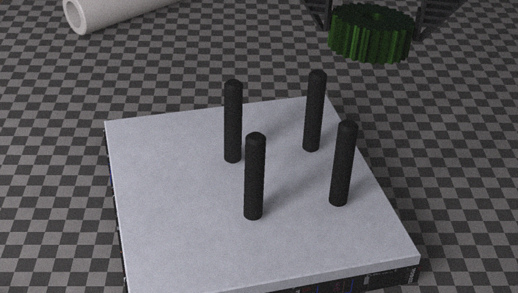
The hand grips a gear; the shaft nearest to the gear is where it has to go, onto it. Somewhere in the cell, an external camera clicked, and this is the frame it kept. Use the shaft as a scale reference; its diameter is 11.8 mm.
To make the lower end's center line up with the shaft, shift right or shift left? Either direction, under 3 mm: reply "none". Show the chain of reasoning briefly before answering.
Lower end at [367, 48], shaft at [348, 123]
Gap along the axis ≈ 49.2 mm
Pushed straight on, it lands at [356, 122]
Its miss has a component of 7.4 px right
Scale that way ≈ 1.75 px/mm
Offset = 7.4 / 1.75 = 4.2 mm
Final answer: left
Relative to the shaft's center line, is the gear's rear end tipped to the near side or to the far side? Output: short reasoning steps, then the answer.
If it were straight, the gear would be seen about 60° from end-on
It's seen about 69° from end-on
Its rear end leans 69 - 60 = 9° to the far side, so its lower end points to the near side
Final answer: far side
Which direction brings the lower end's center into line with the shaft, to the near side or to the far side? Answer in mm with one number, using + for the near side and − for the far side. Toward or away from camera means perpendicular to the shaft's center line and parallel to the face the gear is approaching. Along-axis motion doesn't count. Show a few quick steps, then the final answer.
Lower end at [367, 48], shaft at [348, 123]
Gap along the axis ≈ 49.2 mm
Pushed straight on, it lands at [356, 122]
Its miss has a component of 2.0 px to the far side
Scale that way ≈ 1.02 px/mm
Offset = 2.0 / 1.02 = 2.0 mm
Final answer: 2.0
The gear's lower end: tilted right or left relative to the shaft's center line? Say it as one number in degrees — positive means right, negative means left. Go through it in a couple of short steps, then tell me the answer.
Lower end at [367, 48]
10 mm back along its center line: [370, 30]
If it were straight, that would be at [370, 31]
The difference has a component of 0.6 px right
At about 1.93 px/mm, that's 0.6 / 1.93 = 0.3 mm
Its rear end leans asin(0.3 / 10) = 2° that way, so its lower end points left
Final answer: -2
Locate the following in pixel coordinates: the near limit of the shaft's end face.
[348, 127]
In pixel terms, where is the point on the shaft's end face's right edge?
[355, 124]
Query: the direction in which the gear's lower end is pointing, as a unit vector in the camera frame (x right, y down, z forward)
[-0.09, 0.86, 0.50]
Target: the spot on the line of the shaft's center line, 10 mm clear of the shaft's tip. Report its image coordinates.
[350, 109]
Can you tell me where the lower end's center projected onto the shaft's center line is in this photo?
[359, 49]
